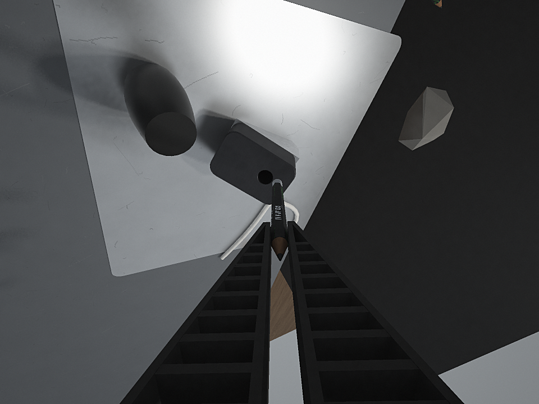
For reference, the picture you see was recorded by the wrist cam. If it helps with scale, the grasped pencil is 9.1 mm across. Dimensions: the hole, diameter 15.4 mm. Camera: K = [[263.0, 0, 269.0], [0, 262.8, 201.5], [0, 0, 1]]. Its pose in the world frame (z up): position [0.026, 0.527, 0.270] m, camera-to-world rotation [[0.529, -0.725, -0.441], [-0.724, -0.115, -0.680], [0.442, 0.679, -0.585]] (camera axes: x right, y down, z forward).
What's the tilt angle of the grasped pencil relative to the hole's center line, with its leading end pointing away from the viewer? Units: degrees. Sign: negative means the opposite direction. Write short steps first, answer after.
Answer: If it were straight, the grasped pencil would be seen about 25° from end-on
It's seen about 13° from end-on
Its rear end leans 25 - 13 = 12° toward the viewer, so its leading end points away from the viewer
Answer: 12
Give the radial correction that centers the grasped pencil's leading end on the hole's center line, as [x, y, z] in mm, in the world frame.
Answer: [-7.4, 8.3, -5.9]
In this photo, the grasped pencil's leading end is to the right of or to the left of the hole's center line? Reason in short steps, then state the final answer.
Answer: Leading end at (277, 183), hole at (265, 177)
Gap along the axis ≈ 15.2 mm
Pushed straight in, it lands at (277, 176)
Its miss has a component of 12.4 px to the right
Scale that way ≈ 1.0 px/mm
Offset = 12.4 / 1.0 = 12.4 mm
Answer: Right
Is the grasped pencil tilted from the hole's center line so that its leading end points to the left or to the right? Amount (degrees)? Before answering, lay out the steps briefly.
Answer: Leading end at (277, 183)
50 mm back along its center line: (277, 198)
If it were straight, that would be at (274, 210)
The difference has a component of 1.1 px to the right
At about 1.29 px/mm, that's 1.1 / 1.29 = 0.9 mm
Its rear end leans asin(0.9 / 50) = 1° that way, so its leading end points to the left
Answer: Left, 1 degree
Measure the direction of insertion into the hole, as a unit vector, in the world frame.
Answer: [0.00, -0.58, -0.81]
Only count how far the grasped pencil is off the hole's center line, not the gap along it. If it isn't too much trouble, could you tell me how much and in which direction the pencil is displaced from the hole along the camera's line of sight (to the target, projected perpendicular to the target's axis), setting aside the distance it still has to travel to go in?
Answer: 2.4 mm toward the camera
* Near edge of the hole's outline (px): (266, 170)
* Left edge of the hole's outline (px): (257, 176)
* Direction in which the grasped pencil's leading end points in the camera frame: [0.02, -0.29, 0.96]
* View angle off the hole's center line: 24 degrees
